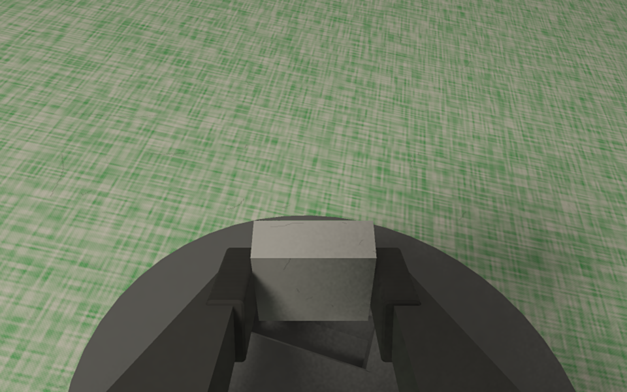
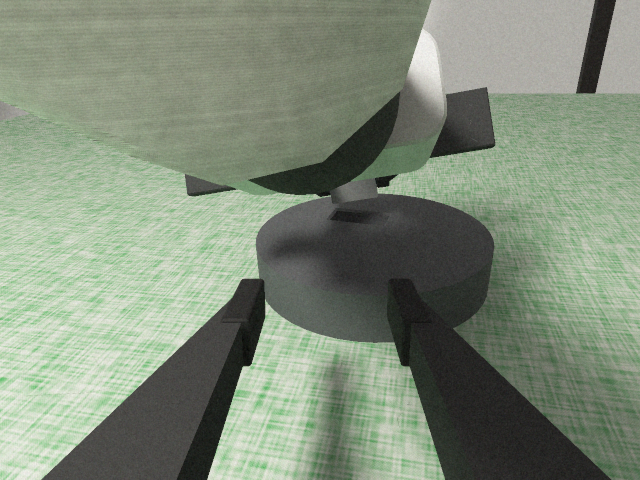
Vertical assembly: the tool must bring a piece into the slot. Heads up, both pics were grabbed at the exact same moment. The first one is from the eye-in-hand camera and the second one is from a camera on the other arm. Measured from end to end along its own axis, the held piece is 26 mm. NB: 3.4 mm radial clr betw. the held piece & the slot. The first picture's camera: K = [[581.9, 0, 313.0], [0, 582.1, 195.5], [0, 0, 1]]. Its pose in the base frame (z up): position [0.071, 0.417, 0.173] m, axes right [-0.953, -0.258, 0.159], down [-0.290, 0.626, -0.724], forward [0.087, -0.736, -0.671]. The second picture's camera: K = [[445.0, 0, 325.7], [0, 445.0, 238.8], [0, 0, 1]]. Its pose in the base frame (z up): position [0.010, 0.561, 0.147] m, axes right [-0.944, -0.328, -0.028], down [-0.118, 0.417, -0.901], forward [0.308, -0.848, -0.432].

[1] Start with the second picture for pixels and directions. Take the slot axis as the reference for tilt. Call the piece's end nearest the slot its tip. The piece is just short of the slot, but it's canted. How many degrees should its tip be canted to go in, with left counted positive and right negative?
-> +9°

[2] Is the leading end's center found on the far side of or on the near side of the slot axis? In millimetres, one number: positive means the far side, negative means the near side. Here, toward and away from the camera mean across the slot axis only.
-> -5

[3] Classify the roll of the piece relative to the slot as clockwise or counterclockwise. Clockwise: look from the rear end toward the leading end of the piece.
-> counterclockwise

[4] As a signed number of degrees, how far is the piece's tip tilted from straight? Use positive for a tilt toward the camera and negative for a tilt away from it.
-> -5°

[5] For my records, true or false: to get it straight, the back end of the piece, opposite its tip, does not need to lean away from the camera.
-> False

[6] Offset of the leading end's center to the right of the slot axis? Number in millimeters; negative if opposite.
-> -2

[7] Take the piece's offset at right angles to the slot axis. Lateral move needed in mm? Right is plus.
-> 2 mm

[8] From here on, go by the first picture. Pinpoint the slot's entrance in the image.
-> (314, 320)

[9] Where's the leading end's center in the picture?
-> (313, 302)

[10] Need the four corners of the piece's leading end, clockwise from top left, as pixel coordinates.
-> (261, 285), (365, 285), (367, 320), (259, 320)

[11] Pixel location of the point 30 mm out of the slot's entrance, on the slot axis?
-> (334, 246)

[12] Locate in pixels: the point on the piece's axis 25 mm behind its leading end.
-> (313, 240)

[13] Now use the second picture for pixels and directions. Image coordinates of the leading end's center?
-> (355, 196)

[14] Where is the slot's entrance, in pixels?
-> (359, 216)

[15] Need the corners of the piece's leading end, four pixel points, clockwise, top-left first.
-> (333, 196), (377, 189), (378, 197), (332, 204)

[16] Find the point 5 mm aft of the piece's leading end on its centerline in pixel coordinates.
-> (353, 188)

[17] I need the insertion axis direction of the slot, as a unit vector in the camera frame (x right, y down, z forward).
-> [0.03, 0.90, 0.43]

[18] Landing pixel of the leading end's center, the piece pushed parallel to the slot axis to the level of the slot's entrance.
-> (355, 219)

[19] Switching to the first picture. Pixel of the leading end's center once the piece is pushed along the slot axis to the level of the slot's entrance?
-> (304, 335)
